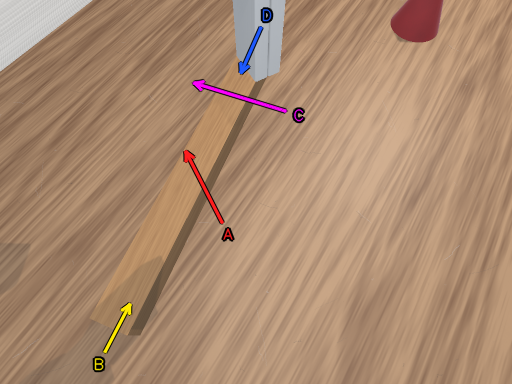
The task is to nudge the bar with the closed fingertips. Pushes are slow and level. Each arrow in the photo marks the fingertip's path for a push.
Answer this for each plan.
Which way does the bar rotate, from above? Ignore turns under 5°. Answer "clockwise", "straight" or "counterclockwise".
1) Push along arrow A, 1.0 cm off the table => clockwise
